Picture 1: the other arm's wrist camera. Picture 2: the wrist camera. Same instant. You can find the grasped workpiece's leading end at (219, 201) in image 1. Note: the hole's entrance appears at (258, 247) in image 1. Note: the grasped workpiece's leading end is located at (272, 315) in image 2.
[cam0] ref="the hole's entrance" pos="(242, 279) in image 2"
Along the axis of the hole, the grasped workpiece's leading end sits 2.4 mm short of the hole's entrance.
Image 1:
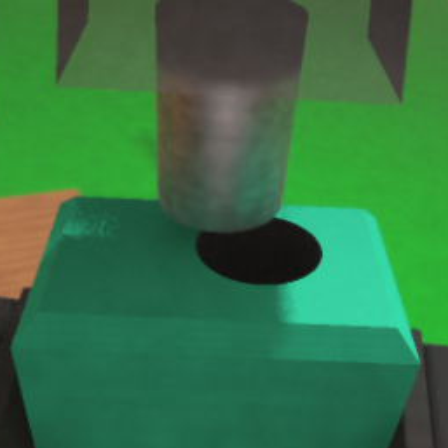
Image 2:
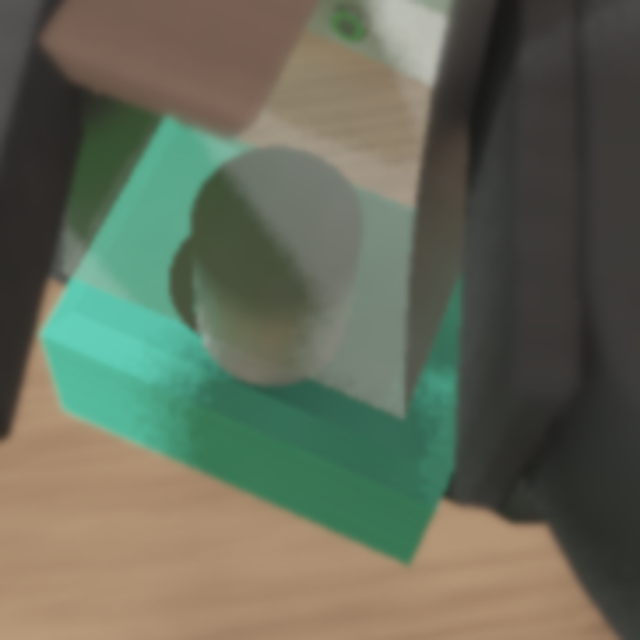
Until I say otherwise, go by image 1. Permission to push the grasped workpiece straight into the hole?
No. Move the grasped workpiece 3.5 mm right and 2.4 mm closer to the camera. Then slide it straight in.
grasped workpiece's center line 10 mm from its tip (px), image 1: (228, 67)
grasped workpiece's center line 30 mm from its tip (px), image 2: (285, 59)
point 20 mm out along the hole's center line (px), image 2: (246, 126)
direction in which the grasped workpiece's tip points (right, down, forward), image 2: [-0.02, 0.54, 0.84]
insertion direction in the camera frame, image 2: [-0.03, 0.55, 0.83]
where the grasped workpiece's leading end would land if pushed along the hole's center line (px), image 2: (271, 329)
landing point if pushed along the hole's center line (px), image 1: (217, 228)
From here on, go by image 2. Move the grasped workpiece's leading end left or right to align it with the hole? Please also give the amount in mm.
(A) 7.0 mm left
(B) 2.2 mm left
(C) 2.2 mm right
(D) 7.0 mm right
B
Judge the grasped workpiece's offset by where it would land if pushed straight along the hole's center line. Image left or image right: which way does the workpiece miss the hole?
Image right
